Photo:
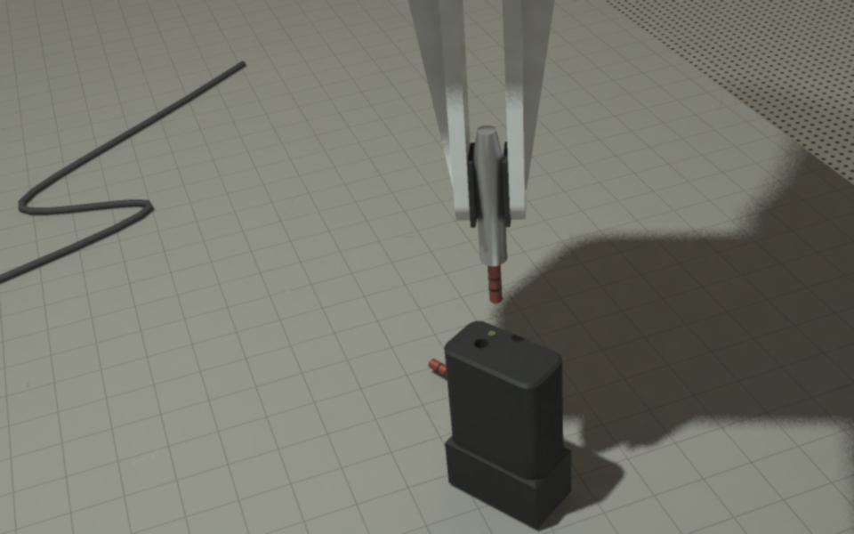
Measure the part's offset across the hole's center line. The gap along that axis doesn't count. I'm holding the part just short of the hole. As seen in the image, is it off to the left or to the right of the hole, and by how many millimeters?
To the right, 4.6 mm

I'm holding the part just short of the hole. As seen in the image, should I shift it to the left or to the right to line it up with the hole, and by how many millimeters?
To the left, 4.6 mm

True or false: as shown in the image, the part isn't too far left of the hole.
True

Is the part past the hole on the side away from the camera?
No
